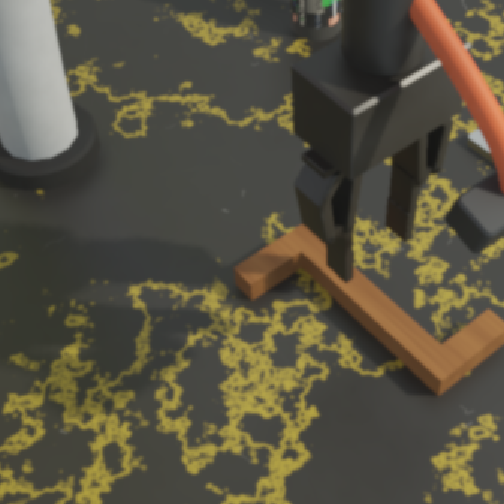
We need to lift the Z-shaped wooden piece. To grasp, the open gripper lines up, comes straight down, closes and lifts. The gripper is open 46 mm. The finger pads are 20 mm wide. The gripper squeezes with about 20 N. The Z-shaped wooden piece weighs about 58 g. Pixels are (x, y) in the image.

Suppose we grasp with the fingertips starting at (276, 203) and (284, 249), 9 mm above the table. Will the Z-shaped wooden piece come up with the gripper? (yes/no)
no
